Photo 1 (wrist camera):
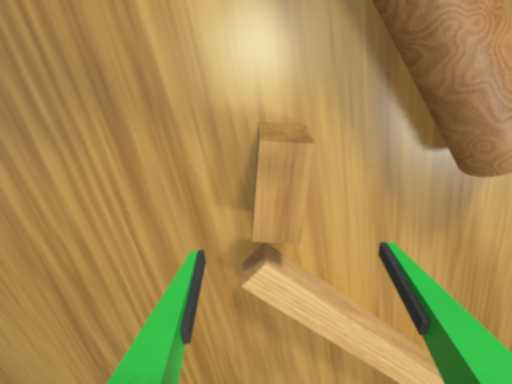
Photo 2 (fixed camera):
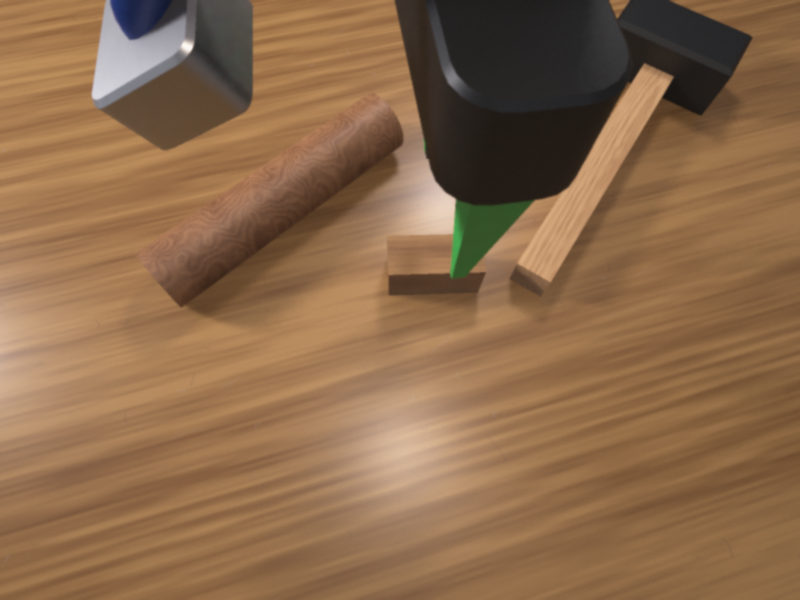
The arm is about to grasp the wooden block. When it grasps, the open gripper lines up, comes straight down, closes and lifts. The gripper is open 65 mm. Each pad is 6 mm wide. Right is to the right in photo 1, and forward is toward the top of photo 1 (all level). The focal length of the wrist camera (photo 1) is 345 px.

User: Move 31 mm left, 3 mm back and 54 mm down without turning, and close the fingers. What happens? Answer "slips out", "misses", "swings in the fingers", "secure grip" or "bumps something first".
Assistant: bumps something first
